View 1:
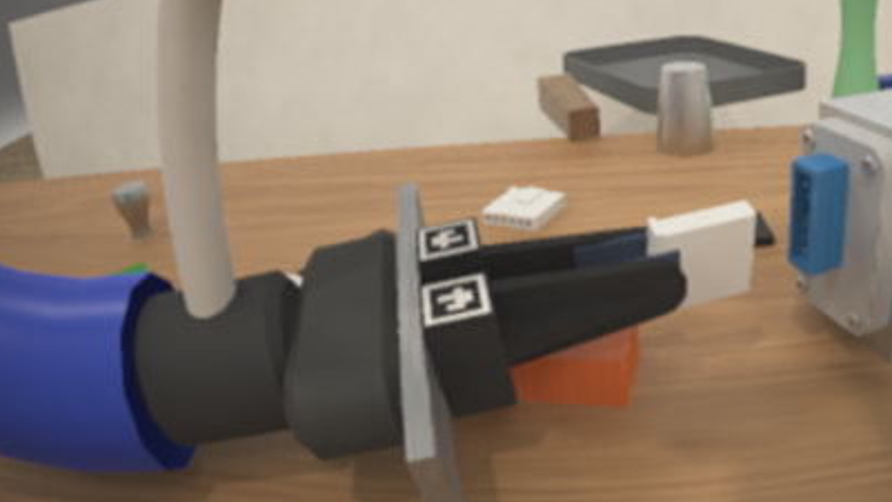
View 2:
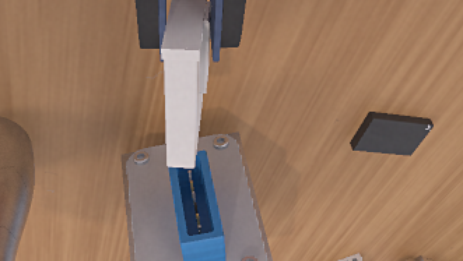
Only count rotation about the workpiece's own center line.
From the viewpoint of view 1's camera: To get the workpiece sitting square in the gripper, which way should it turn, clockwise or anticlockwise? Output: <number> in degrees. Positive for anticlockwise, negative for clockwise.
6

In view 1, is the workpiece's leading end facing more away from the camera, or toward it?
away

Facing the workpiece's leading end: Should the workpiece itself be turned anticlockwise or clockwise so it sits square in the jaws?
clockwise

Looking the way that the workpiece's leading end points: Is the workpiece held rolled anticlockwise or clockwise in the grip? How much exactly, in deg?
clockwise, 6°

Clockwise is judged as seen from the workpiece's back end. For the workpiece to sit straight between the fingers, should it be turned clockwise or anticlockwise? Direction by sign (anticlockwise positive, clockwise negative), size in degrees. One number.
6
